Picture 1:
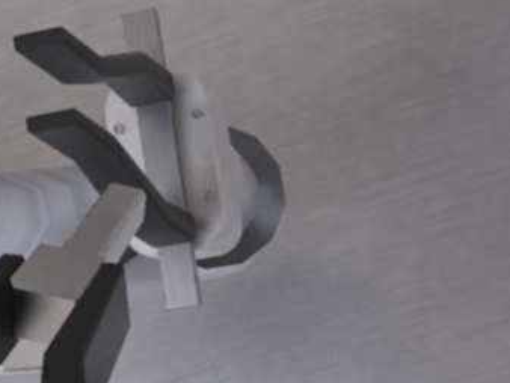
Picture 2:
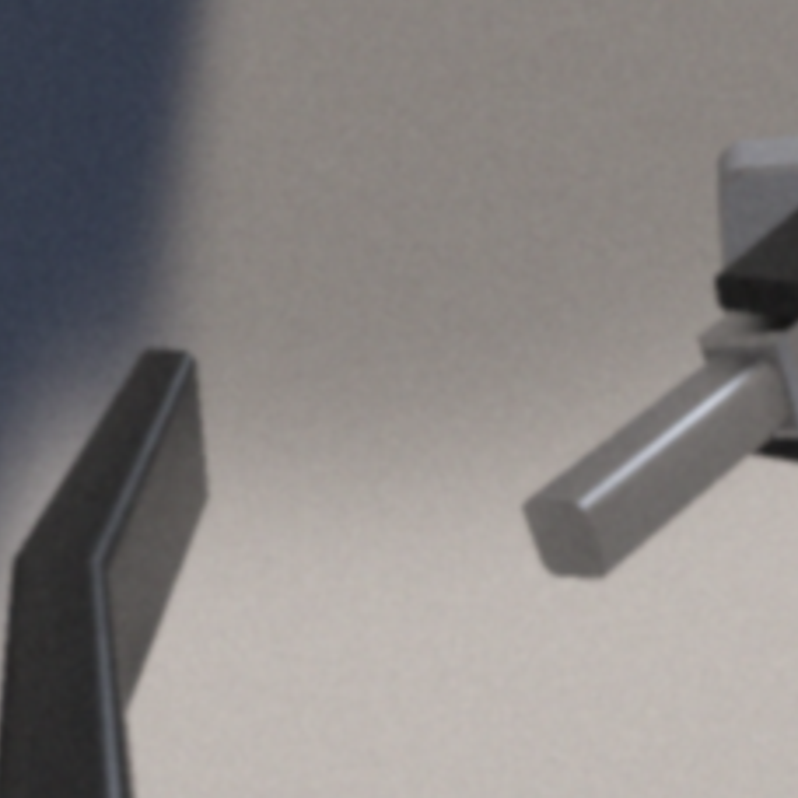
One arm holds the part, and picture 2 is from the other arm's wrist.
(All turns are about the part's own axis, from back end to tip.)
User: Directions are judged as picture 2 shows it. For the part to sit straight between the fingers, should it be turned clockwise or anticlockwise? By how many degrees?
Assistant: Clockwise, 9 degrees
